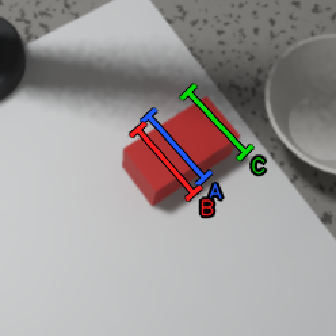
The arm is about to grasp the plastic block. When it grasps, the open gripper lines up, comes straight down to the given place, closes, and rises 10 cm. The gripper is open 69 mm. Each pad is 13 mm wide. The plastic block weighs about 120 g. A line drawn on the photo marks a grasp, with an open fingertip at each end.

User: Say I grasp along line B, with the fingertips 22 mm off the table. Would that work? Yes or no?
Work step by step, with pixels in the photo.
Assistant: Open fingertips: (137, 129) and (193, 193)
Way in: clear.
The fingers overlap it by 16 mm from their tips.
Width at the pads: 43 mm
Once gripped, the pads press on it head-on.
Weight: about 120 g
Center of mass: (178, 151), 15 mm horizontally from the middle of where it's gripped
The pads can hold that.
Answer: Yes
